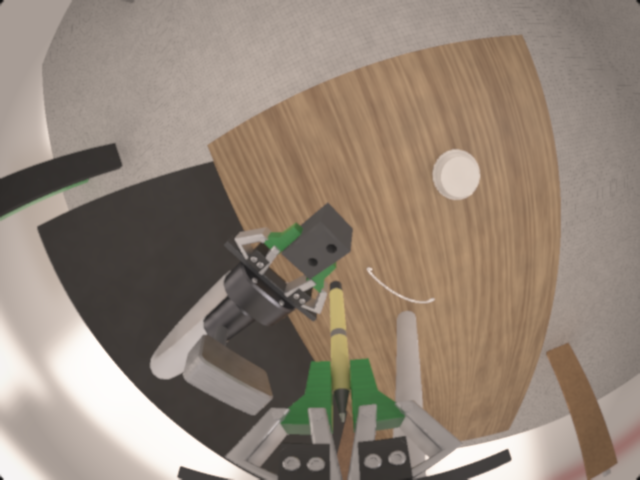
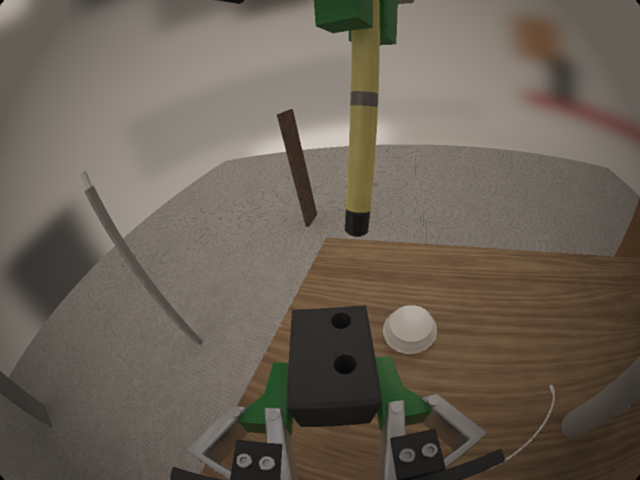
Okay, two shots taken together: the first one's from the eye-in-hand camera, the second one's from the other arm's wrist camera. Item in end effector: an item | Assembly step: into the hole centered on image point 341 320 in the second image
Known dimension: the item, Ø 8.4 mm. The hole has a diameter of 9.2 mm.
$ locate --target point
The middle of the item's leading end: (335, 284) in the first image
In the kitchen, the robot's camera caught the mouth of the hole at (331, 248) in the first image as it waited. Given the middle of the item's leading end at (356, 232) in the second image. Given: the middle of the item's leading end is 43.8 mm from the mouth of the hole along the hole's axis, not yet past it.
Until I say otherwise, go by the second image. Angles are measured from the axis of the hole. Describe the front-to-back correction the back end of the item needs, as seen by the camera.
Leaning toward the camera
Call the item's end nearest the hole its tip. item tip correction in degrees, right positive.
3
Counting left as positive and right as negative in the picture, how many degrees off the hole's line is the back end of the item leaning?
-3°
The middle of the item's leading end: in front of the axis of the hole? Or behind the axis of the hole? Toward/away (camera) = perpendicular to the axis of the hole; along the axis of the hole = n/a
behind
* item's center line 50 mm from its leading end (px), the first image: (339, 343)
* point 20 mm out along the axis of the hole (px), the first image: (328, 262)
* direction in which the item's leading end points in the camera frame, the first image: [0.01, -0.47, 0.88]
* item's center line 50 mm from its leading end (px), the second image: (364, 82)
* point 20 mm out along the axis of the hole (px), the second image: (341, 291)
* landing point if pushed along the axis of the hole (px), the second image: (352, 309)
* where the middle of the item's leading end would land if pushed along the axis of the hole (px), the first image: (341, 249)
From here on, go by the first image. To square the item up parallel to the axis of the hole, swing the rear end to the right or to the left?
left
